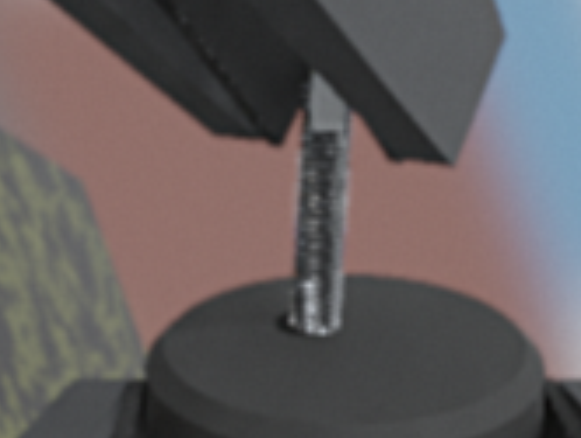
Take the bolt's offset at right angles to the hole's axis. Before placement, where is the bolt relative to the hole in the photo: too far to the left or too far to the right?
It's too far to the right.
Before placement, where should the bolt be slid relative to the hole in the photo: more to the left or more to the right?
It should be slid more to the left.
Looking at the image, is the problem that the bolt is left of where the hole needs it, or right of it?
It's right of it.
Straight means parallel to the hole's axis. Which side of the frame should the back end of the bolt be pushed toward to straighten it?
Left
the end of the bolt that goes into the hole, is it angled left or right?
left
